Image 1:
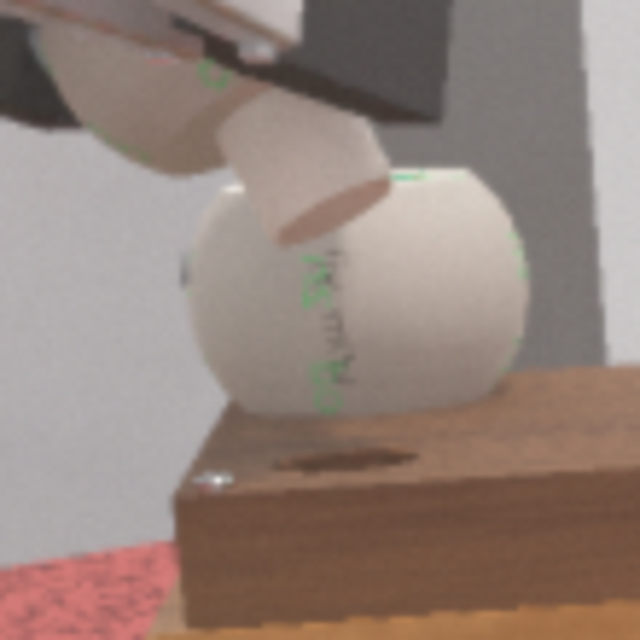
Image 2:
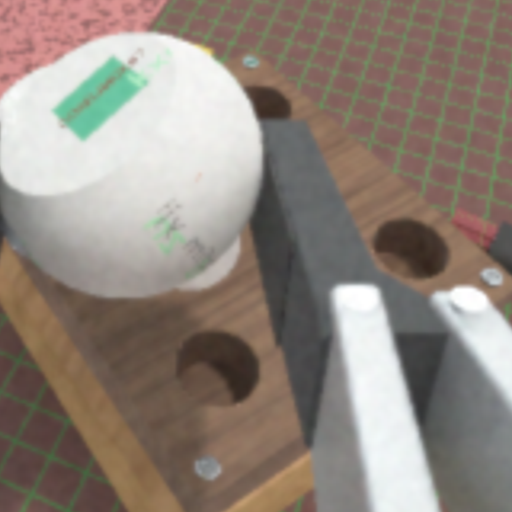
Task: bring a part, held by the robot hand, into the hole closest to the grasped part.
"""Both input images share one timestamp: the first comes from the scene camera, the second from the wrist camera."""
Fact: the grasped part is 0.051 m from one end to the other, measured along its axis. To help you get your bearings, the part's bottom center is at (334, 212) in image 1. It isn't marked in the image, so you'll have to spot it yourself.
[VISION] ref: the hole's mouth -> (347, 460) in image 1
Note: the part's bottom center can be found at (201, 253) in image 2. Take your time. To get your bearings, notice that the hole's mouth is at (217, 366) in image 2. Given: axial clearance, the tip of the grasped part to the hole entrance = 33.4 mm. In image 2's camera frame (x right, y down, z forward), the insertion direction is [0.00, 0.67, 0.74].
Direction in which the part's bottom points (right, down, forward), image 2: [0.49, 0.60, 0.64]
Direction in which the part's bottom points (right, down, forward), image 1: [0.47, 0.88, 0.02]
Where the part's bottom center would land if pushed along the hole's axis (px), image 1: (356, 448)
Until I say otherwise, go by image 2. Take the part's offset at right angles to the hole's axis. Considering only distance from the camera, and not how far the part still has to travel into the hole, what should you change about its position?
Move it closer to the camera
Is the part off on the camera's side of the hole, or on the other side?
the other side
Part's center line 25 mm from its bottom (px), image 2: (148, 189)
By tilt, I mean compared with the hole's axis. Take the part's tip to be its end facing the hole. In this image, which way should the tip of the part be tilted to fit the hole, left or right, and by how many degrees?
Left, 28.9 degrees
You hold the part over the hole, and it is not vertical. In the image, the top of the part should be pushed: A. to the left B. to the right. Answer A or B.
B
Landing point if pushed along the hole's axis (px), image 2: (192, 329)
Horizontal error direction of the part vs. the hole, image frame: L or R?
L
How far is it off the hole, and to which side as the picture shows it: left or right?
7.6 mm to the left
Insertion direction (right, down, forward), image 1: [0.06, 0.95, 0.30]
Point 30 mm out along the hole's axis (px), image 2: (229, 301)
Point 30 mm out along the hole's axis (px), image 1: (326, 245)
